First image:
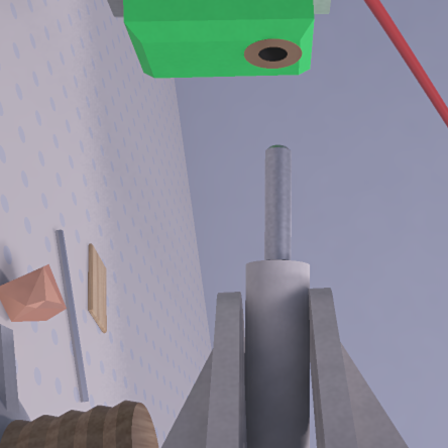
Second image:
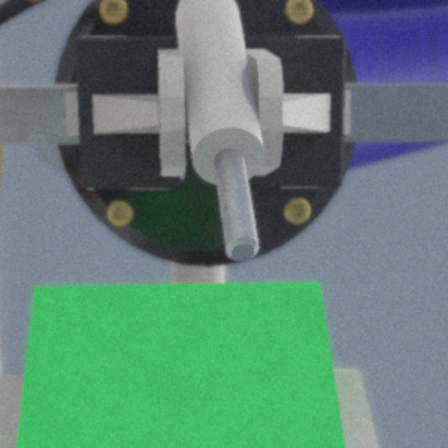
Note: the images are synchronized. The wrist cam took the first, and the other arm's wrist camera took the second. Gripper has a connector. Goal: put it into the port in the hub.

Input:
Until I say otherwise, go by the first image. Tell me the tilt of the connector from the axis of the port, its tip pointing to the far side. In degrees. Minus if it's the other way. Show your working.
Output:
If it were straight, the connector would be seen about 68° from end-on
It's seen about 72° from end-on
Its tail end leans 72 - 68 = 4° to the far side, so its tip points to the near side
Answer: -4
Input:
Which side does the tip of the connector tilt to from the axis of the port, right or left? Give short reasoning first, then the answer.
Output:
Tip at [278, 147]
30 mm back along its center line: [277, 345]
If it were straight, that would be at [288, 344]
The difference has a component of 10.9 px left
At about 6.85 px/mm, that's 10.9 / 6.85 = 1.6 mm
Its tail end leans asin(1.6 / 30) = 3° that way, so its tip points right
Answer: right
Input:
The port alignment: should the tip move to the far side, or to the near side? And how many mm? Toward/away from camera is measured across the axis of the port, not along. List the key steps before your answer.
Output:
The first image: tip at [278, 147], port at [273, 54]
The second image: tip at [242, 252], port at [251, 333]
Let g be the gap along the axis, d the offset away from the first image's camera, and s the offset to the right in the first image
s ≈ 0.1 mm
In the first image it looks 13.4 mm out along the axis: 0.88 g + 0.48 d = 13.4
In the second image it looks 9.8 mm out along the axis: 0.7 g + 0.71 d - 0.08 s = 9.8
Solving: g = 16.6 mm, d = -2.6 mm
Answer: far side, 2.6 mm
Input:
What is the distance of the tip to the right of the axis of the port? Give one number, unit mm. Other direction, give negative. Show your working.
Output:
Tip at [278, 147], port at [273, 54]
Gap along the axis ≈ 16.8 mm
Pushed straight in, it lands at [273, 44]
Its miss has a component of 0.6 px right
Scale that way ≈ 6.37 px/mm
Offset = 0.6 / 6.37 = 0.1 mm
Answer: 0.1
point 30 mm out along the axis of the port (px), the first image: [282, 237]
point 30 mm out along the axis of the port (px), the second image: [237, 167]
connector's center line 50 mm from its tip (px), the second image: [207, 21]
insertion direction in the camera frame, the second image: [0.05, 0.74, -0.67]
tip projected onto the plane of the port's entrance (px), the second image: [251, 351]
